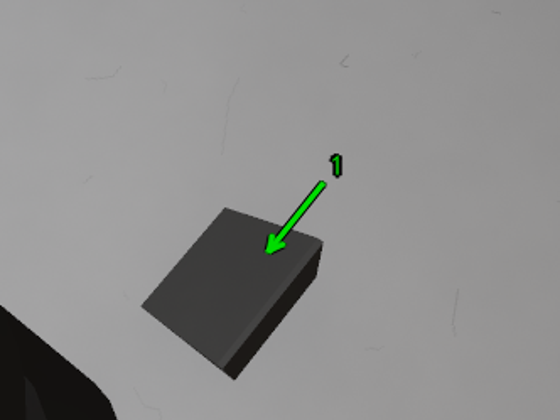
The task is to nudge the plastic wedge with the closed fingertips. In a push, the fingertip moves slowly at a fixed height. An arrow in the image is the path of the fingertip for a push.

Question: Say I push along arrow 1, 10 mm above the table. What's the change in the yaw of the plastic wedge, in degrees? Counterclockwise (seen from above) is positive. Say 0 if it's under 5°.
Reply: 0
